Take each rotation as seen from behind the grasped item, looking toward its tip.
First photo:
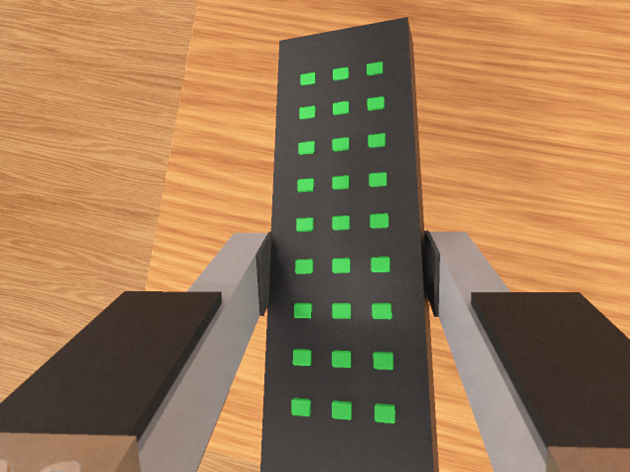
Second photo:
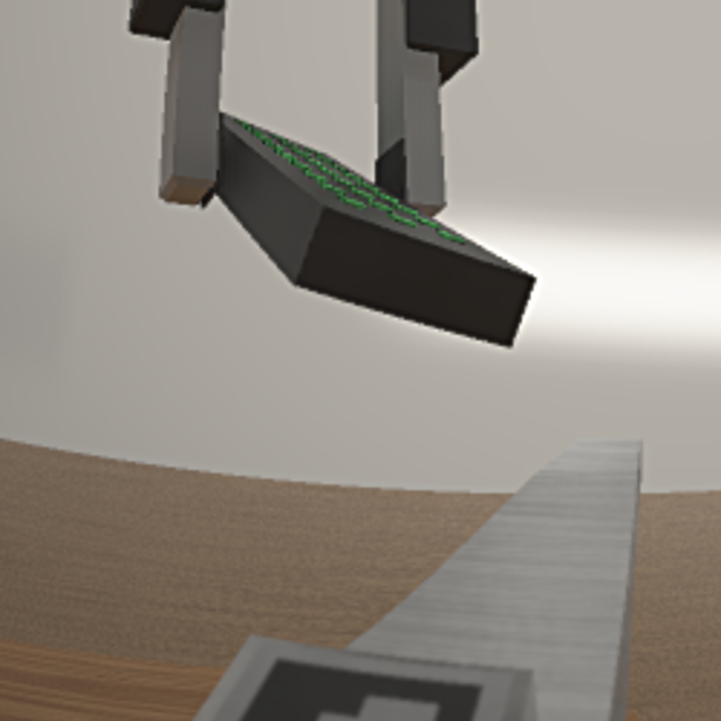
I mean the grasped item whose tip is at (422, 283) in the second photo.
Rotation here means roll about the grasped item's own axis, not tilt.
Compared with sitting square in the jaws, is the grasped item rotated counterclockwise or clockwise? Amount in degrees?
counterclockwise, 13.3°
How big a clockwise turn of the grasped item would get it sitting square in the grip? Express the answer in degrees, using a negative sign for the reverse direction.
13.3
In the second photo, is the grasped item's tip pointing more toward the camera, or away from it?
toward
